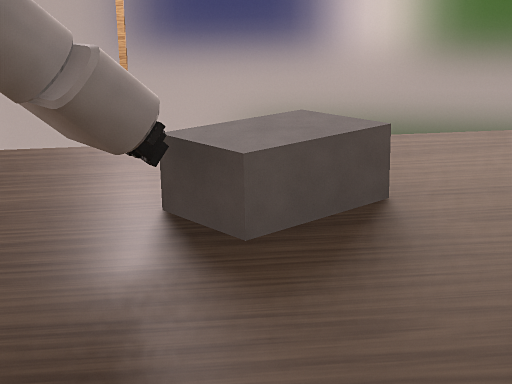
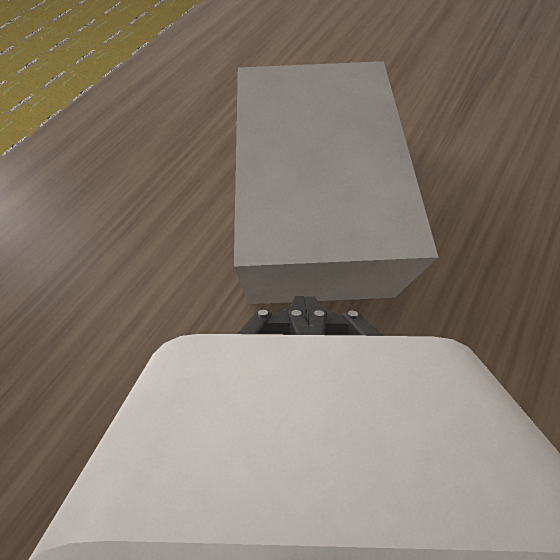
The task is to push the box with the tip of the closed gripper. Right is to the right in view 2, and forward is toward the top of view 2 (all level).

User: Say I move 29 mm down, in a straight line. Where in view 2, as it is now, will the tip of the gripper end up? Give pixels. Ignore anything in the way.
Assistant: (301, 324)

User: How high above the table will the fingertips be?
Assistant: 28 mm

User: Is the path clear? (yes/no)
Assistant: yes
